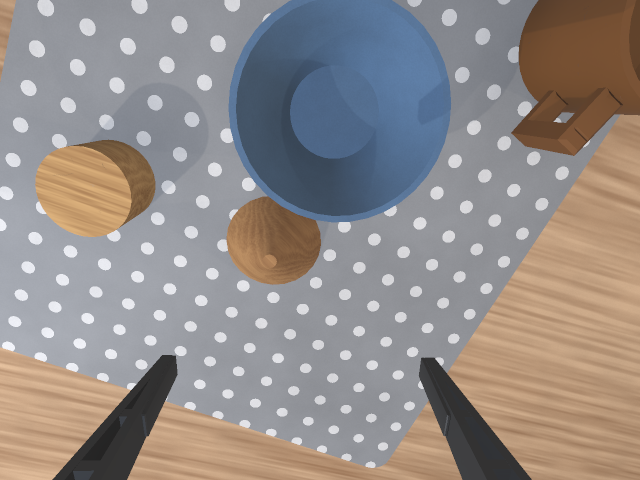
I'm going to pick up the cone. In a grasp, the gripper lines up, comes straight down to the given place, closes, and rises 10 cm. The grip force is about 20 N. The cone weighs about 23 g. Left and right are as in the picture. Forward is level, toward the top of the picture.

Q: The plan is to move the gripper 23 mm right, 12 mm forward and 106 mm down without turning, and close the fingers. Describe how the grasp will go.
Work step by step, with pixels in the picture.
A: Open fingertips: [268, 235] and [411, 238]
Their height above the table: 18 mm
Way in: a finger hits the cone at [266, 248].
Answer: A finger hits the cone on the way in.

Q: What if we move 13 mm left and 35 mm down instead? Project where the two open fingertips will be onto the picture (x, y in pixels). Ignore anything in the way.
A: [172, 314] and [369, 317]

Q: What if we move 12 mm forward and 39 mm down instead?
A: [201, 285] and [397, 288]

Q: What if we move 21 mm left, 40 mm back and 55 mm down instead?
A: [177, 364] and [344, 365]

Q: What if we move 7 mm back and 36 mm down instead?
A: [203, 327] and [397, 329]

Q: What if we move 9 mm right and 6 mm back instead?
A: [203, 377] and [441, 379]

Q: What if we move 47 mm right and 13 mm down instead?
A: [309, 341] and [527, 343]

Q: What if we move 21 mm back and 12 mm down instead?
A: [191, 389] and [406, 390]

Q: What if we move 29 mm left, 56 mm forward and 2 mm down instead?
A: [62, 212] and [342, 218]
